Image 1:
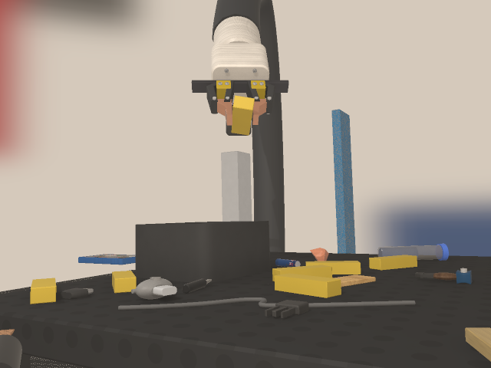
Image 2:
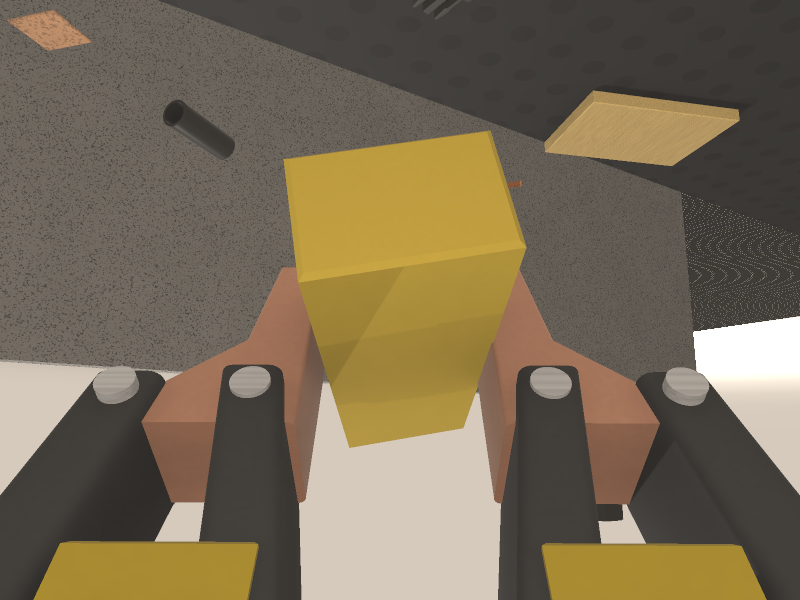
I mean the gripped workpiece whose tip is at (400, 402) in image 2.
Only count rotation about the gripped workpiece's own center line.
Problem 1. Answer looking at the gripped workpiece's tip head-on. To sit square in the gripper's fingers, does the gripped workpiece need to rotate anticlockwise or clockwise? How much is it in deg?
anticlockwise, 10.1°
